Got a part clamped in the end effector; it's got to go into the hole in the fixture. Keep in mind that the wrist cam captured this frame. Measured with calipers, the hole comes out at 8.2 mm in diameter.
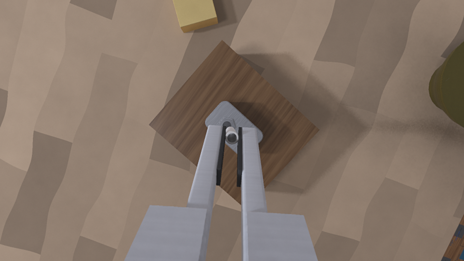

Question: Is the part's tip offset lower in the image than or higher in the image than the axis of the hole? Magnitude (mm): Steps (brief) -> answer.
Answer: Leading end at (230,131), hole at (226,125)
Gap along the axis ≈ 42.3 mm
Pushed straight in, it lands at (230,127)
Its miss has a component of 1.5 px down in the image
Scale that way ≈ 1.06 px/mm
Offset = 1.5 / 1.06 = 1.4 mm
Answer: Lower, 1.4 mm

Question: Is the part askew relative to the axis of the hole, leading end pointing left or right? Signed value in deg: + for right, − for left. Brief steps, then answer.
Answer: Leading end at (230,131)
50 mm back along its center line: (231,137)
If it were straight, that would be at (229,139)
The difference has a component of 2.9 px right
At about 1.87 px/mm, that's 2.9 / 1.87 = 1.6 mm
Its back end leans asin(1.6 / 50) = 2° that way, so its leading end points left
Answer: -2

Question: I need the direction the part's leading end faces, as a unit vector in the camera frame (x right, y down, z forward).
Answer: [-0.03, -0.06, 1.00]
